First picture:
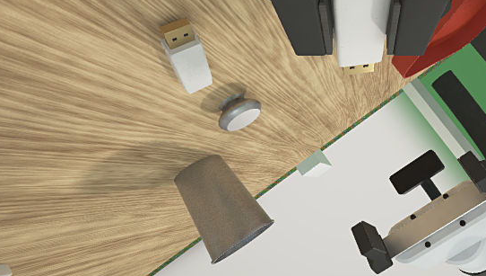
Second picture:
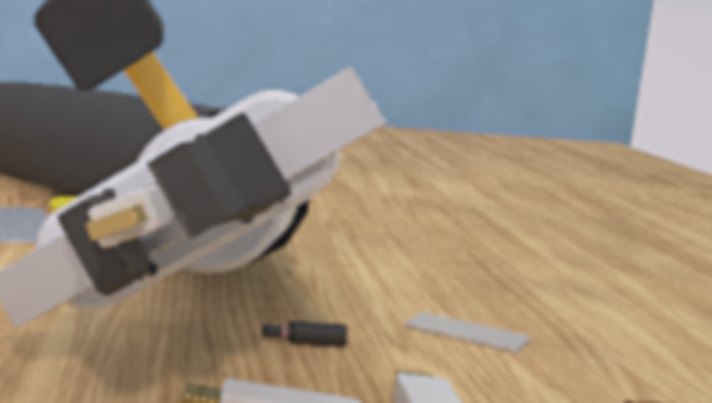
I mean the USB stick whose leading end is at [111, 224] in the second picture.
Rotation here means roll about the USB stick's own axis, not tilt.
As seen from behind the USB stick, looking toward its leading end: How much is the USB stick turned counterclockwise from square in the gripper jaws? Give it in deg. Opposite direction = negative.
9
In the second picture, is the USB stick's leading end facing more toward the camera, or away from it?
toward
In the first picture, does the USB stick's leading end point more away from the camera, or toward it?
away
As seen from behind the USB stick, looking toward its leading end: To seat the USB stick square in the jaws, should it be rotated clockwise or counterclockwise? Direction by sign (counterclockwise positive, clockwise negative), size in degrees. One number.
-9
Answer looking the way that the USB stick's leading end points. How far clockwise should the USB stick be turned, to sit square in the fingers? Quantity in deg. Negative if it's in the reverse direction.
9
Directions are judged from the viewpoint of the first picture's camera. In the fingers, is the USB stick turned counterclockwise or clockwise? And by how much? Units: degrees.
9 degrees counterclockwise
